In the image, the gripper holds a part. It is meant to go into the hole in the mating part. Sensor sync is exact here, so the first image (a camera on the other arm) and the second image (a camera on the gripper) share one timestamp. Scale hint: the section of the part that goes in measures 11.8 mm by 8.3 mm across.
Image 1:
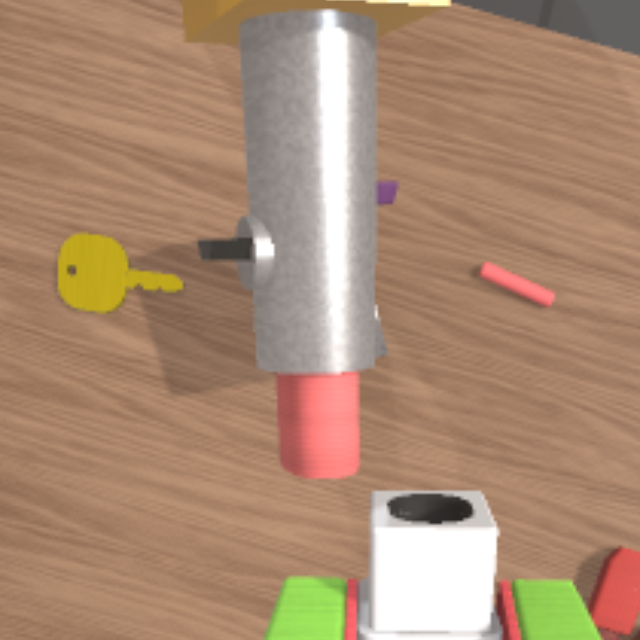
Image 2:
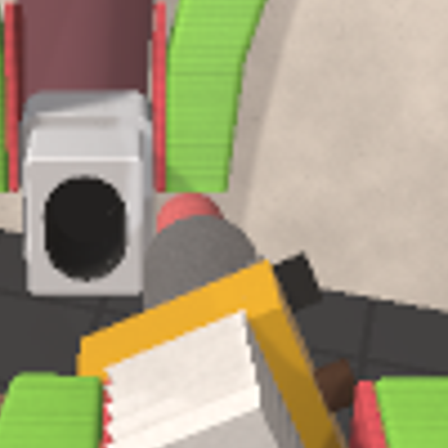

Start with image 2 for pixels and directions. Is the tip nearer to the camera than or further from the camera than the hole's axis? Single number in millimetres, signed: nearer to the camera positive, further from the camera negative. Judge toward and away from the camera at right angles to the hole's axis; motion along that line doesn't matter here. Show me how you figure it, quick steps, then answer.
Image 2: tip at (195, 235), hole at (85, 229)
Image 1: tip at (319, 468), hole at (430, 507)
Let g be the gap along the axis, d the offset away from image 2's camera, and s the offset to the right in image 2
s ≈ 13.8 mm
In image 2 it looks -0.4 mm out along the axis: 0.36 g + 0.93 d - 0.1 s = -0.4
In image 1 it looks 4.4 mm out along the axis: 0.97 g + 0.26 d - 0.02 s = 4.4
Solving: g = 5.1 mm, d = -0.9 mm
Answer: 0.9

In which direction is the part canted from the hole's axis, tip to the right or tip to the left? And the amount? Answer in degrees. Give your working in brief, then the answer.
Tip at (195, 235)
50 mm back along its center line: (226, 433)
If it were straight, that would be at (218, 433)
The difference has a component of 8.1 px to the right
At about 10.74 px/mm, that's 8.1 / 10.74 = 0.8 mm
Its back end leans asin(0.8 / 50) = 1° that way, so its tip points to the left
Answer: 1° left

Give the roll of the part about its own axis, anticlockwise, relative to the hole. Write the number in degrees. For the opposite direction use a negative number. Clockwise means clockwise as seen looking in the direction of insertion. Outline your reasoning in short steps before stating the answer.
Across its tip, its midline runs from (166, 248) to (224, 222)
Matched to the hole, that would run from (163, 235) to (227, 235)
So it's rolled about 25° anticlockwise
Answer: 25

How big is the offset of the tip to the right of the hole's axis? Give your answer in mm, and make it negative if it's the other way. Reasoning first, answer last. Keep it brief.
Tip at (195, 235), hole at (85, 229)
Gap along the axis ≈ 5.1 mm
Pushed straight in, it lands at (193, 220)
Its miss has a component of 108.4 px to the right
Scale that way ≈ 7.84 px/mm
Offset = 108.4 / 7.84 = 13.8 mm
Answer: 13.8
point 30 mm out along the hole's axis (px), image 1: (442, 239)
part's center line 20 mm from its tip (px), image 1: (314, 288)
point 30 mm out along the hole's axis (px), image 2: (78, 330)
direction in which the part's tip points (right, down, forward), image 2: [-0.02, -0.56, 0.83]
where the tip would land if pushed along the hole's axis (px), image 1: (319, 509)
